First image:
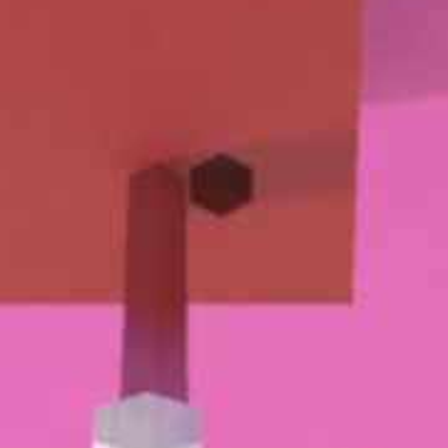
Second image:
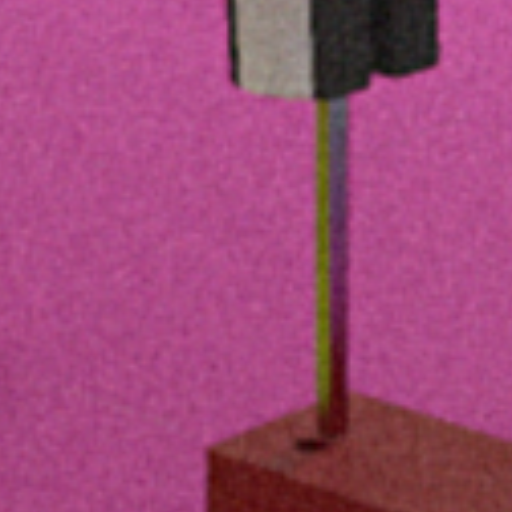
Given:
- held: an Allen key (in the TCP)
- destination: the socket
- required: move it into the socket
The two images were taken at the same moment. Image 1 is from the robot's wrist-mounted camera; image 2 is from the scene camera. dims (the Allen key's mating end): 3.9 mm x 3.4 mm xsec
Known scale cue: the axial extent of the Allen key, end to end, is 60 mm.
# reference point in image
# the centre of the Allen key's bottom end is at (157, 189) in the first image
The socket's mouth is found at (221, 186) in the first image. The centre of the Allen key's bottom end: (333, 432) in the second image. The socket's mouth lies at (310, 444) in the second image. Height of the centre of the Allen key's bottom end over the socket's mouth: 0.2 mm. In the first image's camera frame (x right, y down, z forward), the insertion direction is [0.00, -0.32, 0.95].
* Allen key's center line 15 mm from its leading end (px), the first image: (155, 315)
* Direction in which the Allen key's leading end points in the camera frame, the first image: [0.01, -0.34, 0.94]
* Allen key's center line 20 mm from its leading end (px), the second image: (332, 252)
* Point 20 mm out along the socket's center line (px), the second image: (312, 265)
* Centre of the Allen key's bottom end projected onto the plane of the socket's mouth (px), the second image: (333, 434)
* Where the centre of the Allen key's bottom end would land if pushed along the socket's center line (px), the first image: (157, 188)

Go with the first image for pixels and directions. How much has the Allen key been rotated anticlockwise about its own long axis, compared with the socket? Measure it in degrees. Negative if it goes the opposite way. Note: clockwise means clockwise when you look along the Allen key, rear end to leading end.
0

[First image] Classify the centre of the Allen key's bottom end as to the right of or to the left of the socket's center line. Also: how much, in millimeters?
3.8 mm left

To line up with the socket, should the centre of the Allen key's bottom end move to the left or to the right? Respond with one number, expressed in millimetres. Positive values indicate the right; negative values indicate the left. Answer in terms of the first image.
+3.8

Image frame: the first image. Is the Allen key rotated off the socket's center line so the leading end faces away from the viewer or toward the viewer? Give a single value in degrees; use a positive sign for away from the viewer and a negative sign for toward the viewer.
-1

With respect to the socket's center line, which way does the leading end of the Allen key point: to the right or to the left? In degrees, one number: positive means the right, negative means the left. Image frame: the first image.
+1

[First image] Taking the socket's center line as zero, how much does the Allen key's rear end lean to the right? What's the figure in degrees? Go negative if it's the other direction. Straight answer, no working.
-1

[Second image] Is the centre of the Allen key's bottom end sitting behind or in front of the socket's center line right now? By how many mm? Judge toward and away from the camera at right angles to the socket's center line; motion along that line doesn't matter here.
3.0 mm behind

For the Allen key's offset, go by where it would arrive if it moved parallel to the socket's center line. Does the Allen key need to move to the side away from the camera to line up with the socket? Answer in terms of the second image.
No
